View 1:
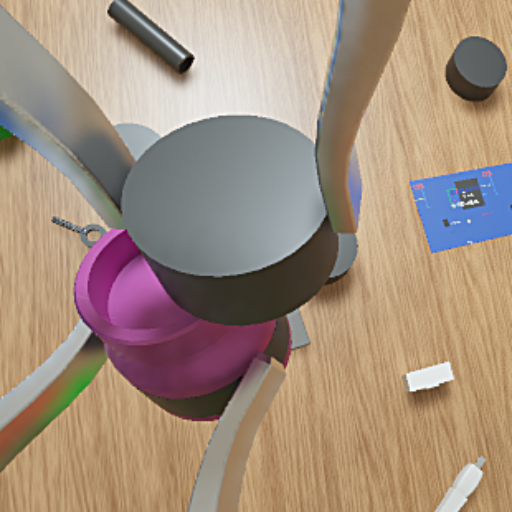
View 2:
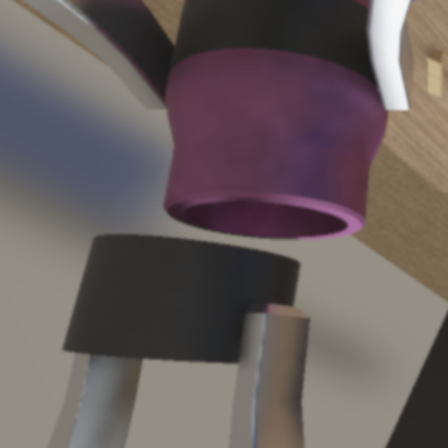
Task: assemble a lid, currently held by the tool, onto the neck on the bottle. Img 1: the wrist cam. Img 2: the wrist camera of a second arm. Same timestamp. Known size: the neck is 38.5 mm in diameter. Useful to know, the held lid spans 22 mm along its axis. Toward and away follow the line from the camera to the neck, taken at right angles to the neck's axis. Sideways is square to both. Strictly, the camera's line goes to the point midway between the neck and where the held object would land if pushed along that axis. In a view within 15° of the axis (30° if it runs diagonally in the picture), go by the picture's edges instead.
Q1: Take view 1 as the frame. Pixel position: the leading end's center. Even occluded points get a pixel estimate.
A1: (249, 246)

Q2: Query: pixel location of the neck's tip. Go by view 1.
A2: (156, 270)

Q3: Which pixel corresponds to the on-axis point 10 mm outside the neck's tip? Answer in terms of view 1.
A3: (138, 247)

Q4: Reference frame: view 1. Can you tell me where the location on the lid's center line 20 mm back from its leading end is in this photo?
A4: (231, 194)

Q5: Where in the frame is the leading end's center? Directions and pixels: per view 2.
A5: (203, 252)

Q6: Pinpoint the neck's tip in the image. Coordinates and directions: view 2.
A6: (268, 221)

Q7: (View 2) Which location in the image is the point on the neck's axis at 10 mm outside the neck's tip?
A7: (262, 271)

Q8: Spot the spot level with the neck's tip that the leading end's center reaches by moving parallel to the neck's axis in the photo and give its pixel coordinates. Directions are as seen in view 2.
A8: (206, 235)

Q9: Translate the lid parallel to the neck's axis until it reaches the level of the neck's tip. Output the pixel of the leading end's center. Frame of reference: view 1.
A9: (253, 254)

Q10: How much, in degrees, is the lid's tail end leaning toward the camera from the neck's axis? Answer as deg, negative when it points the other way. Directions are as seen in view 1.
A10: +2.9

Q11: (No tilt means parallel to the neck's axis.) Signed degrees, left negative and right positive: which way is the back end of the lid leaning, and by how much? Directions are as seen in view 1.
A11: +3.6°

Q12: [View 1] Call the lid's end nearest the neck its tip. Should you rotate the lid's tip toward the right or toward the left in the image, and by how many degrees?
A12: Toward the right, 3.6°

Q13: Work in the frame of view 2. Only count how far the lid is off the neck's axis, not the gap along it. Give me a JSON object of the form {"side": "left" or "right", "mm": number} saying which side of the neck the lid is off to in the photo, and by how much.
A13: {"side": "left", "mm": 11.8}

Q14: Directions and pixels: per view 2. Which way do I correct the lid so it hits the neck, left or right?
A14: right
